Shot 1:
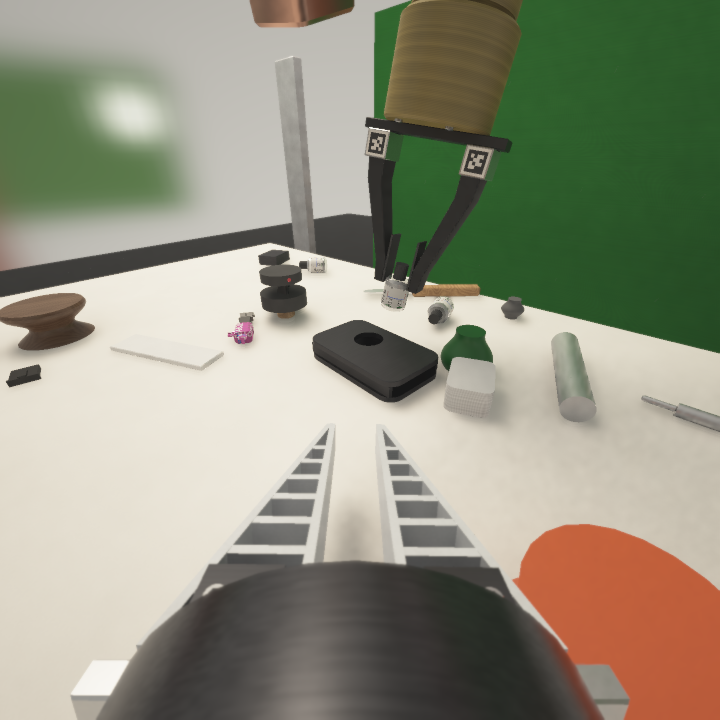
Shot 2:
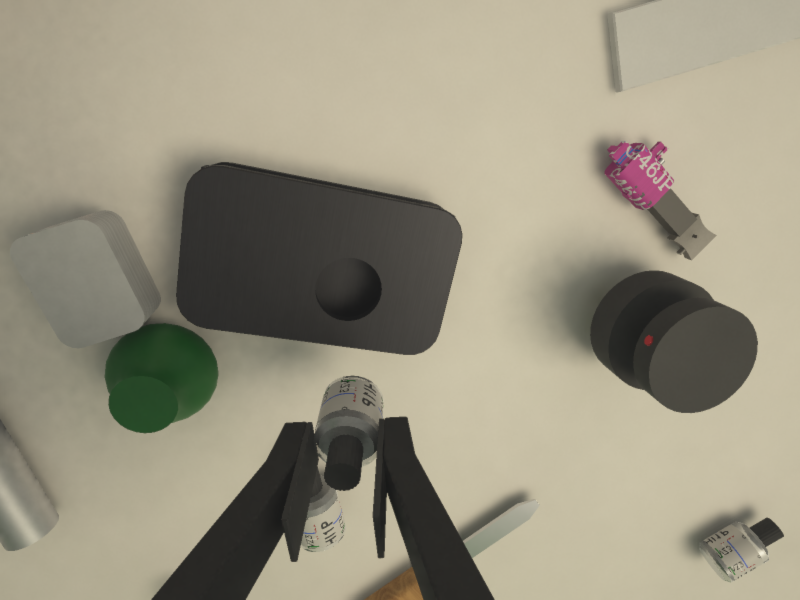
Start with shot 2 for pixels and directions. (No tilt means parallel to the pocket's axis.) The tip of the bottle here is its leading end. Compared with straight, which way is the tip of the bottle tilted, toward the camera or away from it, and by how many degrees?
Toward the camera, 5°
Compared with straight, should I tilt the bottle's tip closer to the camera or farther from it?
Farther from the camera.
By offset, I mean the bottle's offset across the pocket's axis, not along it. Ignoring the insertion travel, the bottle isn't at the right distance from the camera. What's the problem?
It's too far from the camera.
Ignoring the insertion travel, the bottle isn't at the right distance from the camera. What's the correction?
Bring it closer to the camera.
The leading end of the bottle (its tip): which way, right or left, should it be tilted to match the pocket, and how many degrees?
Left, 9°
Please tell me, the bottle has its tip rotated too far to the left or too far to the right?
Too far to the right.
